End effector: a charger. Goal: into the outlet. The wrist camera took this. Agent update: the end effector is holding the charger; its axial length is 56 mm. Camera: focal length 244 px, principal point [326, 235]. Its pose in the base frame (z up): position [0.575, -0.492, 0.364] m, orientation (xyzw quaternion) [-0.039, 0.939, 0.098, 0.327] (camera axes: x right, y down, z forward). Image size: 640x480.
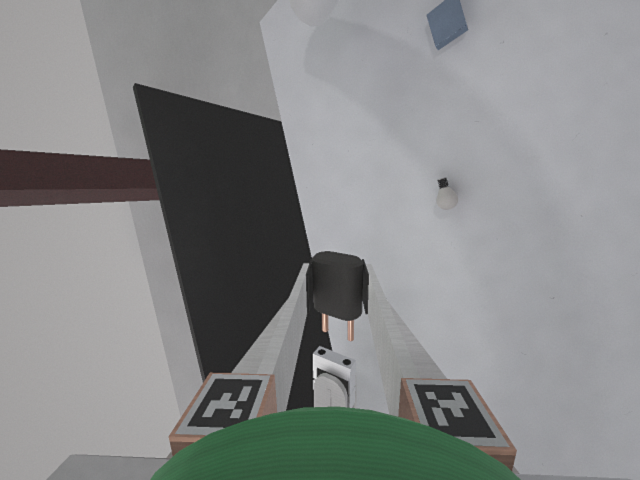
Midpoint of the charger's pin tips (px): [337, 334]
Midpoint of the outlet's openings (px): [333, 356]
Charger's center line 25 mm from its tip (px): [337, 301]
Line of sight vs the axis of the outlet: 50°
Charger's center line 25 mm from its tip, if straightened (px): [337, 300]
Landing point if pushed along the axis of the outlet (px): [337, 352]
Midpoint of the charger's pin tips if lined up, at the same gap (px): [333, 339]
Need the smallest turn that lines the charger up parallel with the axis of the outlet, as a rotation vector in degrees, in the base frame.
[2, 0, 1]
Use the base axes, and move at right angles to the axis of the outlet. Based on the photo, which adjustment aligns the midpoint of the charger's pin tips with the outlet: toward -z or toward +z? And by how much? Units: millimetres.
+z, 5.1 mm
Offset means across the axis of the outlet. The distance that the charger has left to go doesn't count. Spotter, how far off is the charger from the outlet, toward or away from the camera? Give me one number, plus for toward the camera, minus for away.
-4.5 mm
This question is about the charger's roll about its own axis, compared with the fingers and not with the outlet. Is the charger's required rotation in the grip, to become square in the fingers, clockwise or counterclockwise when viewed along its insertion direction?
Counterclockwise
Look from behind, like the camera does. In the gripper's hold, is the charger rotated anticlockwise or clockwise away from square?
It's rotated clockwise by 28 degrees.
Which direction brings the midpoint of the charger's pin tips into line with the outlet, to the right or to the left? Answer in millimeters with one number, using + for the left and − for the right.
2.6
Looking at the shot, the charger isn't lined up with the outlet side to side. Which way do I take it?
Left
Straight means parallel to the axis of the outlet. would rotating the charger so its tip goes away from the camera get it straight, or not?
no
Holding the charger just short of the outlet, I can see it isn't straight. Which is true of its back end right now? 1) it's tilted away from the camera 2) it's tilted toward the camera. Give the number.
2
